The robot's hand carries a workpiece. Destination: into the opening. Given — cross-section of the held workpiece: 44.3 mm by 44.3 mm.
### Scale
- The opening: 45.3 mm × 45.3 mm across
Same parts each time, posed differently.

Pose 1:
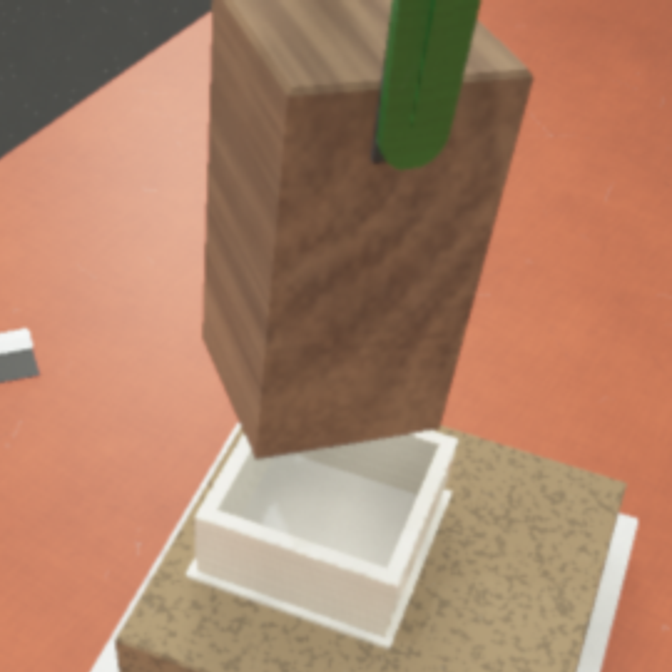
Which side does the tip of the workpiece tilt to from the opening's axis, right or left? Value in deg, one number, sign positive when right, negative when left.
-1
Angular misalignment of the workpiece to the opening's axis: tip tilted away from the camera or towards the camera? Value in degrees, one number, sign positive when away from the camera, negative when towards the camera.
-4
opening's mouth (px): [331, 476]
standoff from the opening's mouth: 29 mm

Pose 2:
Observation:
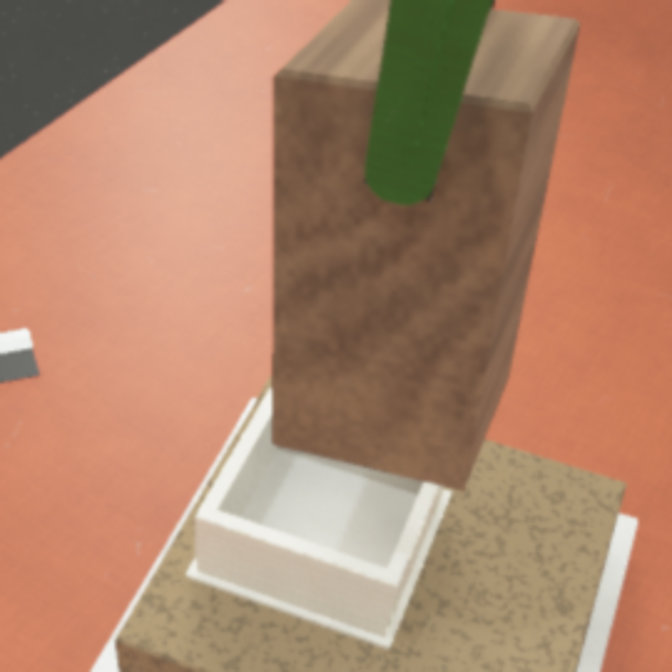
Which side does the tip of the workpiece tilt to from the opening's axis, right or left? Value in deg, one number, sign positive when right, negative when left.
4
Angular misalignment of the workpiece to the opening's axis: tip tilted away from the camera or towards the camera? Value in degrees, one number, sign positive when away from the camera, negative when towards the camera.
-8
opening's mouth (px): [331, 476]
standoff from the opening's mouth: 27 mm

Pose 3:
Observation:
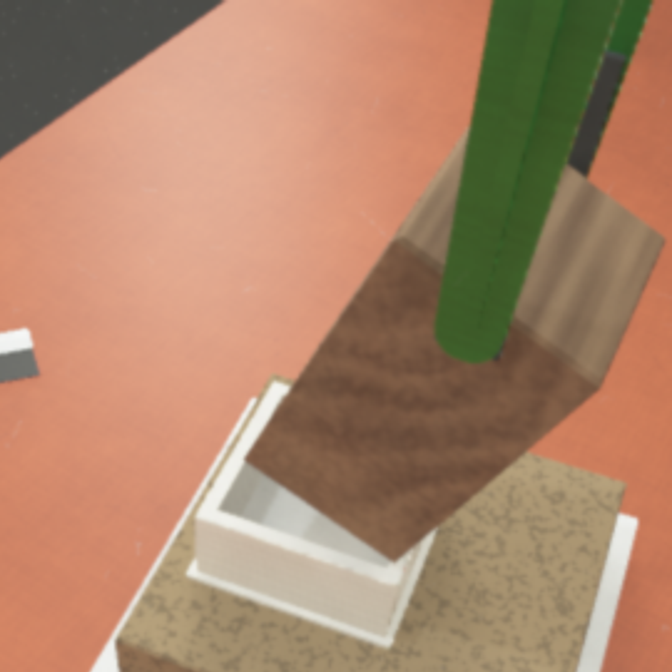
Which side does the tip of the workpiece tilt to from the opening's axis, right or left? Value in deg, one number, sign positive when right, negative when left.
-20
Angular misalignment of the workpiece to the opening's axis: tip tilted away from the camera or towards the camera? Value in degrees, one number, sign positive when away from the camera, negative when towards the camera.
10
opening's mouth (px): [331, 476]
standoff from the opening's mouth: 10 mm

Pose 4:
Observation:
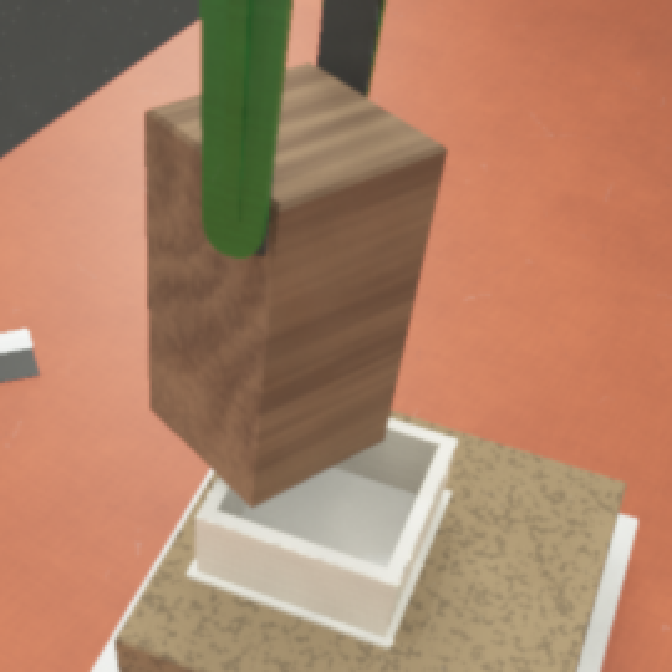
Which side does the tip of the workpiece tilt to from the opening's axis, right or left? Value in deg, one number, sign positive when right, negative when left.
-1
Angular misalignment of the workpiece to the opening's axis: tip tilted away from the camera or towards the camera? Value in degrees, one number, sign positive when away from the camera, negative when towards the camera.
-4
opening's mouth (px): [331, 476]
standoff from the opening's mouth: 2 mm

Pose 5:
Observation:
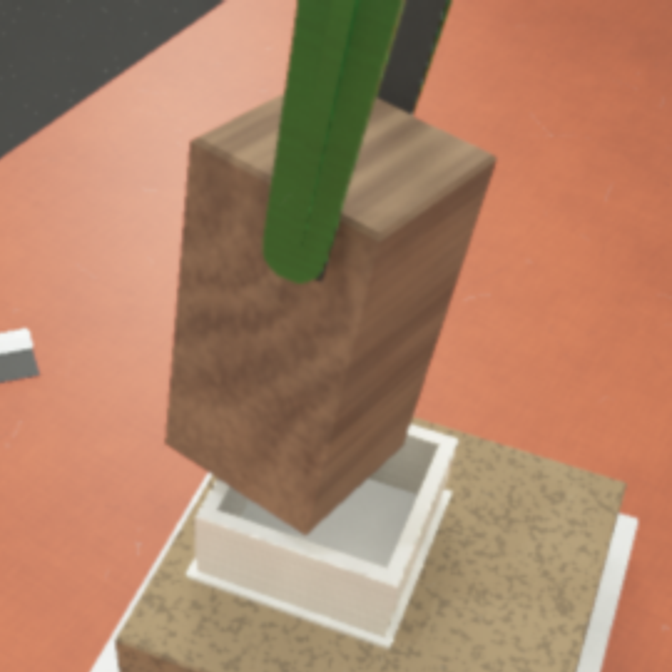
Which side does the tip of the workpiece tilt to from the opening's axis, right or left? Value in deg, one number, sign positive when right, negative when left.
-5
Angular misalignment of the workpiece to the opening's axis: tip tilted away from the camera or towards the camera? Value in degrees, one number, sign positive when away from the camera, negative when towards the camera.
-4
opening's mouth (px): [331, 476]
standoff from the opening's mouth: 5 mm

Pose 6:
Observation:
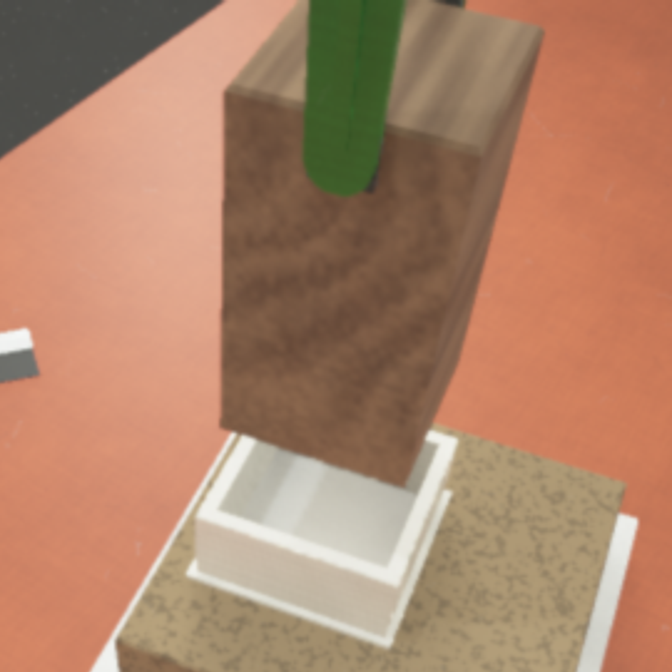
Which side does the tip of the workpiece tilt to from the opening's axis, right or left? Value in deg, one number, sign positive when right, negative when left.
0
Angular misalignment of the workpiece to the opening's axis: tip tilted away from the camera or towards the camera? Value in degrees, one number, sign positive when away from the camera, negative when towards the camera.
0
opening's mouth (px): [331, 476]
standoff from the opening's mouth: 28 mm

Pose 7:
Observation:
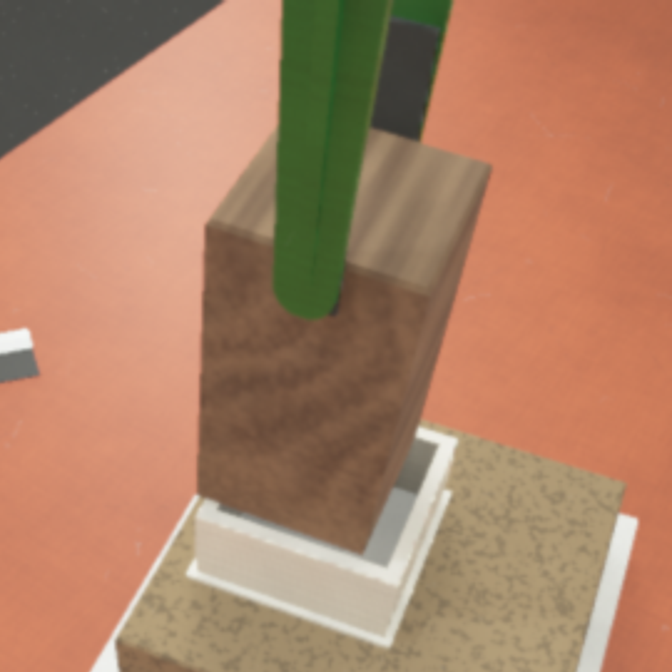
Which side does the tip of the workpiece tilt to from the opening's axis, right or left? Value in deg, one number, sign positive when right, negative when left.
-2
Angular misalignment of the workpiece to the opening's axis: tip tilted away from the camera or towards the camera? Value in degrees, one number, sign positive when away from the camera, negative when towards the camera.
1
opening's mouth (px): [331, 476]
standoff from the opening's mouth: 1 mm

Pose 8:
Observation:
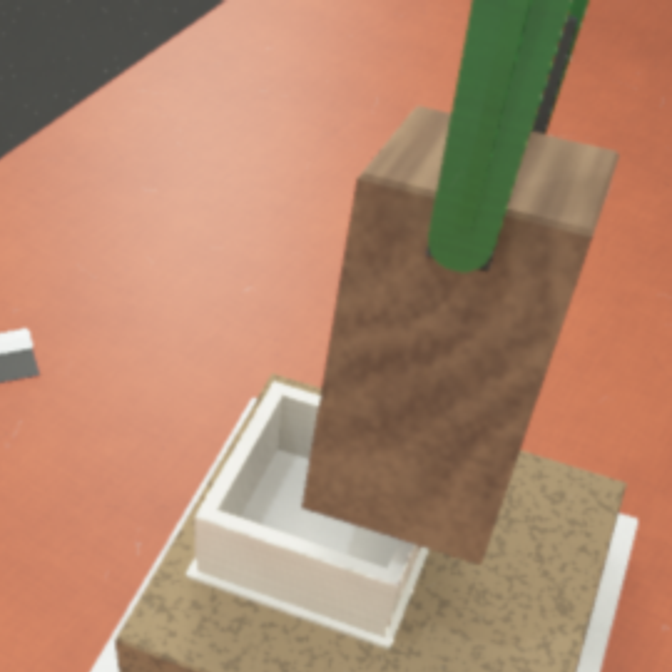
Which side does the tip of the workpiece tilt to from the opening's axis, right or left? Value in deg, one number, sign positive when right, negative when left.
-1
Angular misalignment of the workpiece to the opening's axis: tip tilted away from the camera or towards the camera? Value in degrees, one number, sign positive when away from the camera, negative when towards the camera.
-11
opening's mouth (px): [331, 476]
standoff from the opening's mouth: 6 mm
